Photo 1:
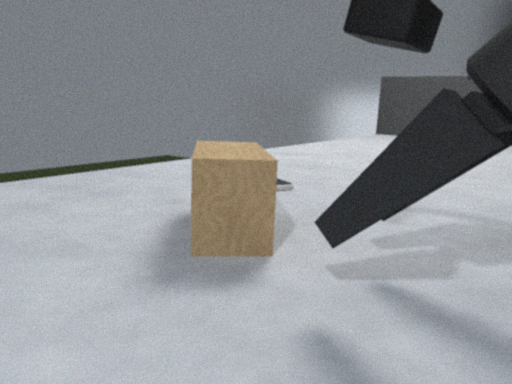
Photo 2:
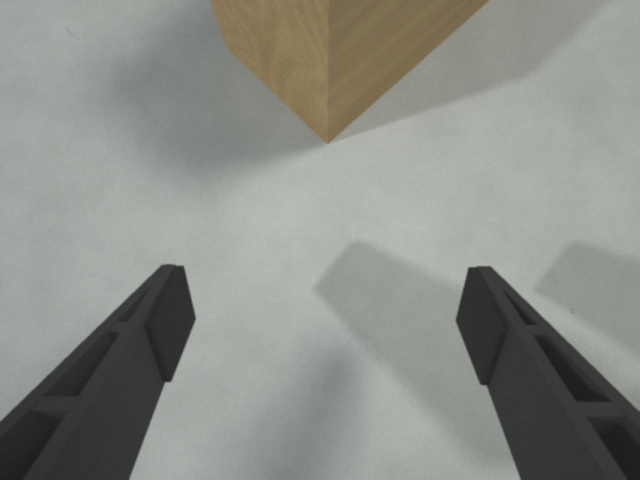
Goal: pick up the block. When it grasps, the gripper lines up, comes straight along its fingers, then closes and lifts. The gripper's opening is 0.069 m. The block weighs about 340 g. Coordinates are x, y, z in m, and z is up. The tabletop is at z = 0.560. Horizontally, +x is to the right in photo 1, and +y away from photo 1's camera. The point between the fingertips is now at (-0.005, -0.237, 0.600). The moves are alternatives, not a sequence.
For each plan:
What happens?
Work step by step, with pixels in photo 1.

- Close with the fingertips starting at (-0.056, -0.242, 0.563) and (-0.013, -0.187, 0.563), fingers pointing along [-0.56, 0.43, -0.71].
Open fingertips: (271, 275) and (323, 248)
Their height above the table: 0.003 m
Way in: a finger hits the table at (336, 254).
Answer: A finger hits the table on the way in.

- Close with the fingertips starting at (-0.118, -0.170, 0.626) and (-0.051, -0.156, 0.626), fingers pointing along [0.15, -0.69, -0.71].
Open fingertips: (190, 157) and (277, 158)
Their height above the table: 0.066 m
Way in: clear.
The fingers overlap it by 0.015 m from their tips.
Width at the pads: 0.061 m
Once gripped, the pads press on it about 5° from head-on.
Weight: about 340 g
Center of mass: (229, 189)
The pads can hold that.
Answer: It's held firmly, and lifts cleanly.

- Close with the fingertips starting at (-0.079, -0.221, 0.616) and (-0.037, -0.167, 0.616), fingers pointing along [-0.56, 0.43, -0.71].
Open fingertips: (238, 186) and (294, 174)
Their height above the table: 0.056 m
Way in: clear.
The fingers overlap it by 0.015 m from their tips.
They meet a corner or a slope.
That's too steep for friction to hold.
Answer: It slips out as the fingers close.
